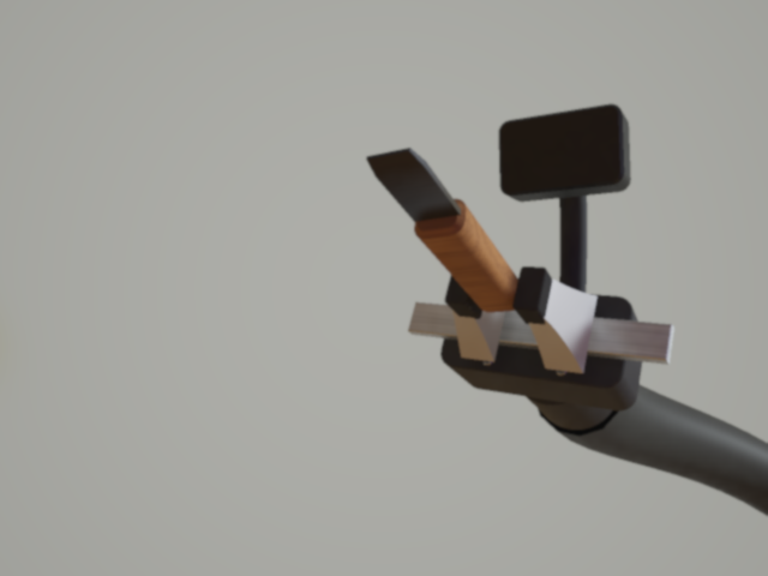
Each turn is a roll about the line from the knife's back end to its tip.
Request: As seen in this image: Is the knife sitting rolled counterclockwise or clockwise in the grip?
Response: counterclockwise
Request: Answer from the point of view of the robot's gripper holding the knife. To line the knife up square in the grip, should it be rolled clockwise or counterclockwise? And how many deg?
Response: 10 degrees counterclockwise
